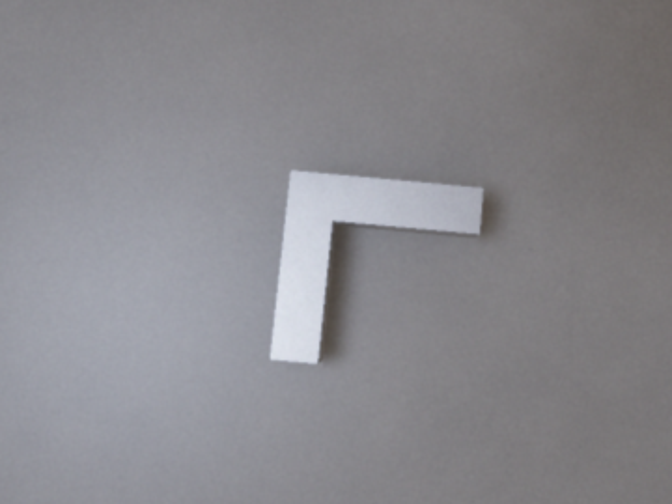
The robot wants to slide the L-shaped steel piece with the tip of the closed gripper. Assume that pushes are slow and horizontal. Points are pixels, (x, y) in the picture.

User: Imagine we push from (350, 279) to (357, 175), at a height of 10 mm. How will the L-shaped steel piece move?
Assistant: It slides along with almost no turn.
